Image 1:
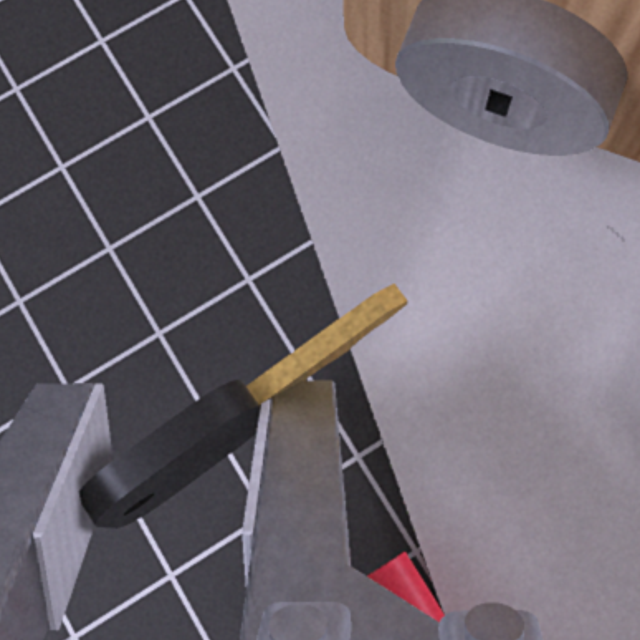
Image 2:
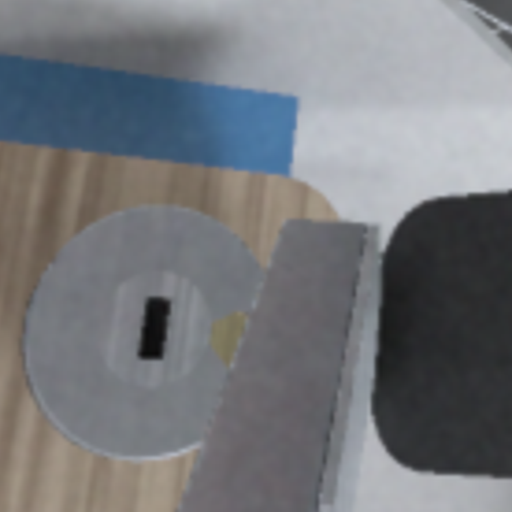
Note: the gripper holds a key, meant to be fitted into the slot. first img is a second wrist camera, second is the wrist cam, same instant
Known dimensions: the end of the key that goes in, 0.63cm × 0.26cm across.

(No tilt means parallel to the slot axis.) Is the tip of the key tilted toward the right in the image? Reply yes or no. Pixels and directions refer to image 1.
yes
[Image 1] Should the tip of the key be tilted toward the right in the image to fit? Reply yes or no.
no
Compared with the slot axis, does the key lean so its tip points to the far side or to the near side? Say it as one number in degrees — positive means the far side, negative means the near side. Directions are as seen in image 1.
-2
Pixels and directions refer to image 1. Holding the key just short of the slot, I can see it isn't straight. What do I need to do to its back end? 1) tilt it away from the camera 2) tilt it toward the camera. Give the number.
2
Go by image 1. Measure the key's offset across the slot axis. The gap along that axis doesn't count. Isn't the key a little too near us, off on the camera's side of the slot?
Yes
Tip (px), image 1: [400, 293]
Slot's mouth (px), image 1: [498, 103]
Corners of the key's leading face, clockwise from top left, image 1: [394, 283], [407, 300], [407, 304], [393, 286]
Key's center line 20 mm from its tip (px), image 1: [257, 398]
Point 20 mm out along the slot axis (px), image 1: [441, 251]
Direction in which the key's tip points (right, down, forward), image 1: [0.81, -0.58, 0.14]
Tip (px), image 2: [221, 334]
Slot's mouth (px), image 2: [154, 328]
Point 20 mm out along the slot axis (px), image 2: [184, 314]
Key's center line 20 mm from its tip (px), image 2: [387, 331]
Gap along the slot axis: 26.9 mm
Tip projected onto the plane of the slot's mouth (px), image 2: [175, 349]
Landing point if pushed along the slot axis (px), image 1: [480, 89]
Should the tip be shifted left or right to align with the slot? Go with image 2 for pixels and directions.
Left
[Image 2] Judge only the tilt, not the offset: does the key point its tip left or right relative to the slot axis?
Left
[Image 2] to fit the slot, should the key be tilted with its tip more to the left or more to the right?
right
